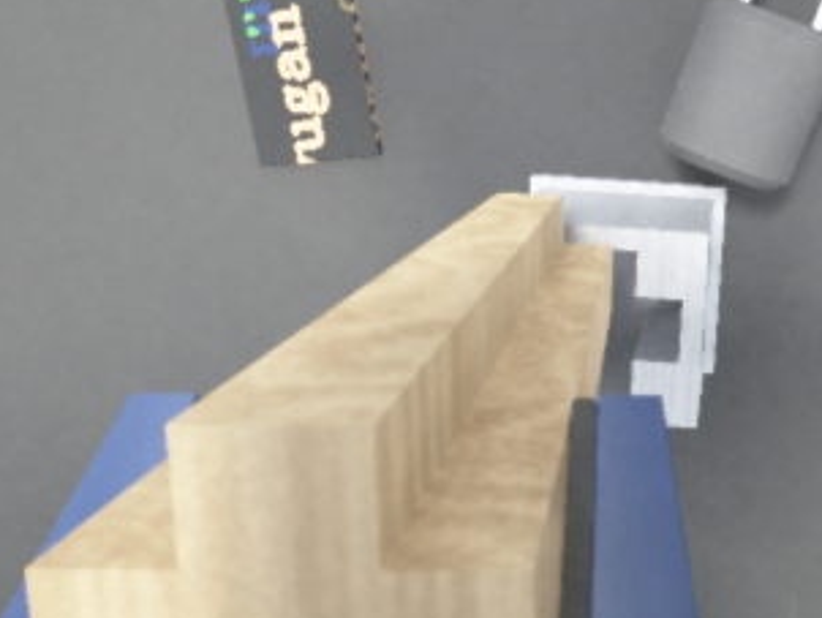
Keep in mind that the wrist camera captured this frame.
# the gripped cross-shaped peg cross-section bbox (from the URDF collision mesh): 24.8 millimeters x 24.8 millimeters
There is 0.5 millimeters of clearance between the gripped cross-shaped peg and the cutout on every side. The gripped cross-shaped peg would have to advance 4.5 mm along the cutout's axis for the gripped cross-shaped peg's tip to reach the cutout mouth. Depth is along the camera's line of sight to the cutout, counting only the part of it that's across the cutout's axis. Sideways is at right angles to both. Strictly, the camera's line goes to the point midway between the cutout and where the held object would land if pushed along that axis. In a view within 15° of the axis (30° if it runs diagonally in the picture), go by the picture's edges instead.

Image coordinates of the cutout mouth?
(601, 326)
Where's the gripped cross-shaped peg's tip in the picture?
(531, 274)
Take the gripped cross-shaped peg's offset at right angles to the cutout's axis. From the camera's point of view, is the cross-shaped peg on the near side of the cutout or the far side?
The near side.
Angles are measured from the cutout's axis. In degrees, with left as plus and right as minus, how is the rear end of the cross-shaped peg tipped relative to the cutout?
-3°
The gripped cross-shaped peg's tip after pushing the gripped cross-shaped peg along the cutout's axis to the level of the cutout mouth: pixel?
(537, 266)
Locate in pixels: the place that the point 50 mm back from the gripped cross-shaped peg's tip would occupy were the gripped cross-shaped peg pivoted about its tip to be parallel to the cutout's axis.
(422, 405)
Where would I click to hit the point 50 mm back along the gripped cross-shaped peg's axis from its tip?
(468, 373)
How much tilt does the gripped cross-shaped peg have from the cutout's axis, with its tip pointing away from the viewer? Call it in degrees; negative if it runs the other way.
6
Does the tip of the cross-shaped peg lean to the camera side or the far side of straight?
It leans to the far side, by 6°.
